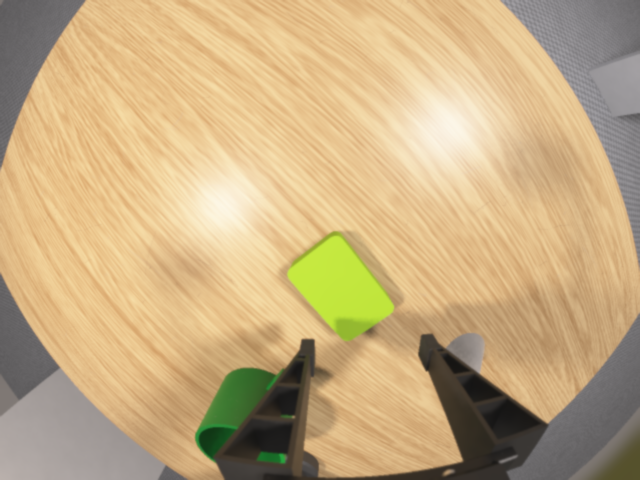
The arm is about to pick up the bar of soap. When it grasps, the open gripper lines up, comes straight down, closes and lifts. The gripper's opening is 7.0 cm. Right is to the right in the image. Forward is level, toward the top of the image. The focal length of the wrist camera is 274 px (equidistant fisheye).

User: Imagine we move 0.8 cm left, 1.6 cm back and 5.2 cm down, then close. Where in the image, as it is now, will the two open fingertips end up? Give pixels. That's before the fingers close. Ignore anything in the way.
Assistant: (309, 331) and (391, 329)

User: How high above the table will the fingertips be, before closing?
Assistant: 0.8 cm

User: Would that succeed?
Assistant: No.

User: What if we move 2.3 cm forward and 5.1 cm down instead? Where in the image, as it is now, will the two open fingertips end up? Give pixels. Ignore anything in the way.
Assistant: (318, 290) and (404, 287)

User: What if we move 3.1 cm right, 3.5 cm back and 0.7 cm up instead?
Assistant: (359, 394) and (452, 385)

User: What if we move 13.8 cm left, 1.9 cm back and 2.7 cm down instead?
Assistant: (162, 334) and (233, 342)

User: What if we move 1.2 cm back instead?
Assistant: (315, 364) and (416, 359)
